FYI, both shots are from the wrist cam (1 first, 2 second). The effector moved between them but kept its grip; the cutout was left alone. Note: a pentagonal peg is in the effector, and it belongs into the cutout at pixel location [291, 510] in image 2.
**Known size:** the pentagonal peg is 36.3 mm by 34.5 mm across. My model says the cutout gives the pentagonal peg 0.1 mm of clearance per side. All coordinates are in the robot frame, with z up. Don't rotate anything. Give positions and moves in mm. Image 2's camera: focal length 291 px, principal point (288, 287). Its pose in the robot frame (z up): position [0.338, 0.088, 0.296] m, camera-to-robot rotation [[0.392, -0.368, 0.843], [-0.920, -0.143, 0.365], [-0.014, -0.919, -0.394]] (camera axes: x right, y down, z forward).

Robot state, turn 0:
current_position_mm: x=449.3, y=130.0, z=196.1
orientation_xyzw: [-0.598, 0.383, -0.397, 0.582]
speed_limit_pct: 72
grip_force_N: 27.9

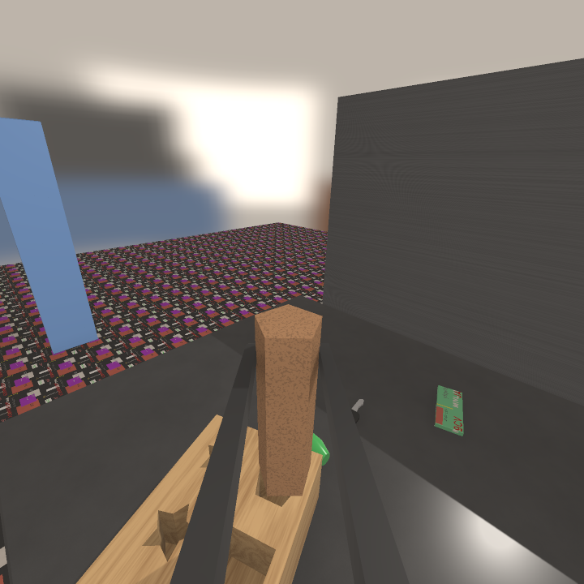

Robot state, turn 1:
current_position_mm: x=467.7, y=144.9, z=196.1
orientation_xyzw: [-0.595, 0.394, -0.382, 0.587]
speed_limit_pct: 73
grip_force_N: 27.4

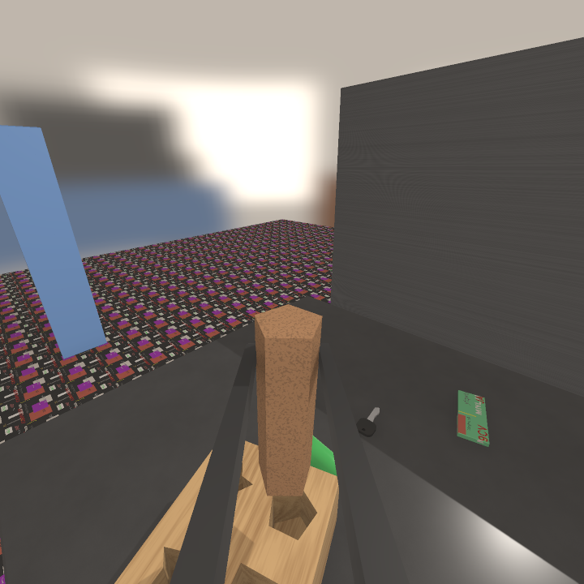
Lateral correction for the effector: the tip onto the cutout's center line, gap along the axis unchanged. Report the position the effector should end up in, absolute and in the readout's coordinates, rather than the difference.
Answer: x=470.0, y=141.3, z=196.1

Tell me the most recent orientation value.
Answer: [-0.595, 0.394, -0.382, 0.587]
